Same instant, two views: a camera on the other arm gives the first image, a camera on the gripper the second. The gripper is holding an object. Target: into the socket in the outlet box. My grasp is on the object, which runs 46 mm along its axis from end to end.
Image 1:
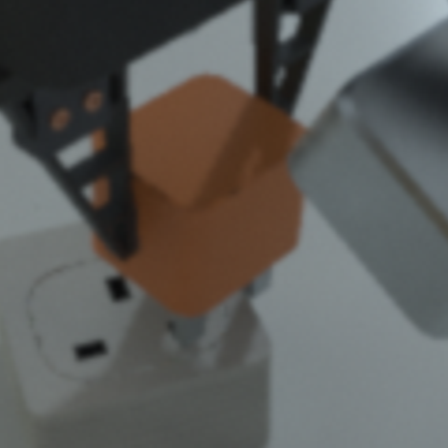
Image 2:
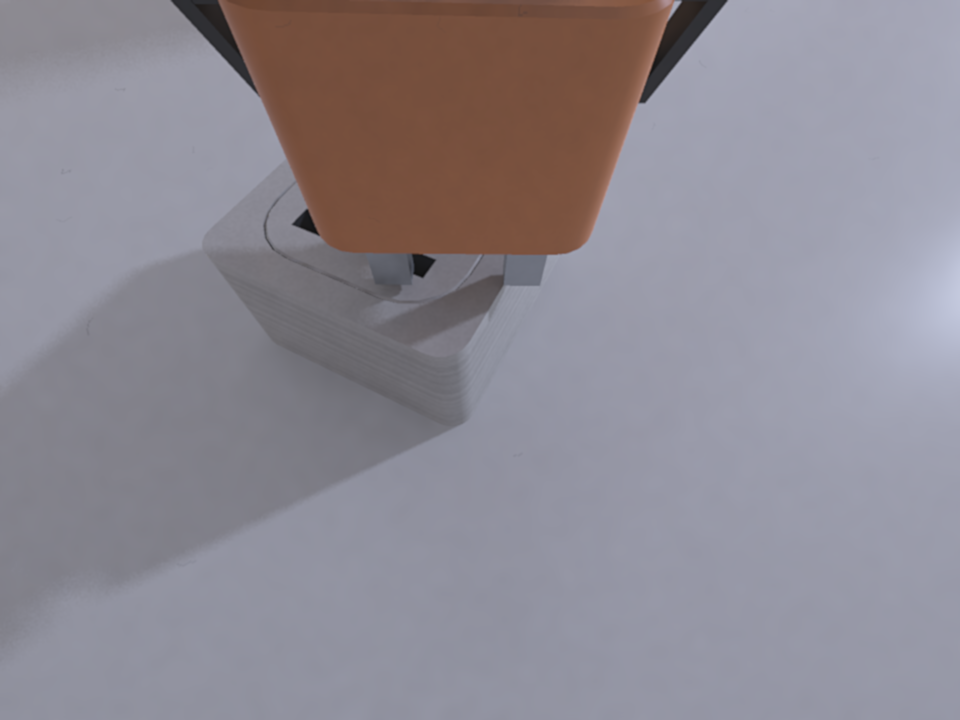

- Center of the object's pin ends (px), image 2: [459, 234]
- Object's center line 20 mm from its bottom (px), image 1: [197, 228]

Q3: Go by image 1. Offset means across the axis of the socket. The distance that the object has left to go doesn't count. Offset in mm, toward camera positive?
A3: -3.2 mm

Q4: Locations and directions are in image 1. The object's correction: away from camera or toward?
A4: Toward the camera.
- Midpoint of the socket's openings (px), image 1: [126, 309]

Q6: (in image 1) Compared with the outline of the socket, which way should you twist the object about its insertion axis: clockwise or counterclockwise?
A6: Twist it clockwise.

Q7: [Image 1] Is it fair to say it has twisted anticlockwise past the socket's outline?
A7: Yes
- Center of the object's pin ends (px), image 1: [193, 292]

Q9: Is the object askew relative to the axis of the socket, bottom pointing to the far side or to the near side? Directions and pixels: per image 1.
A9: Far side

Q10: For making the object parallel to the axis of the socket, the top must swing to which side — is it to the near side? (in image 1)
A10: No

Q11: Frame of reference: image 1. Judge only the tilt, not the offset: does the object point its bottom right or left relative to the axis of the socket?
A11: Left

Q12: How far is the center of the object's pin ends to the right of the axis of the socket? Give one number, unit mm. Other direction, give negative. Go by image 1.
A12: +15.7

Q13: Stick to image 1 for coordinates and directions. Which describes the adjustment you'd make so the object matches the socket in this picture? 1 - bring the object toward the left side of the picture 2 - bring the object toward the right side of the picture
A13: 1
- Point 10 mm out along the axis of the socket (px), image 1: [124, 277]
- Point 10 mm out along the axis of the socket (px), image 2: [379, 165]
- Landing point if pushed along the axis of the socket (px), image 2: [459, 239]
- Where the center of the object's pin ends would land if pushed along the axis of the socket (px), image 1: [193, 295]
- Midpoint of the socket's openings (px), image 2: [389, 209]
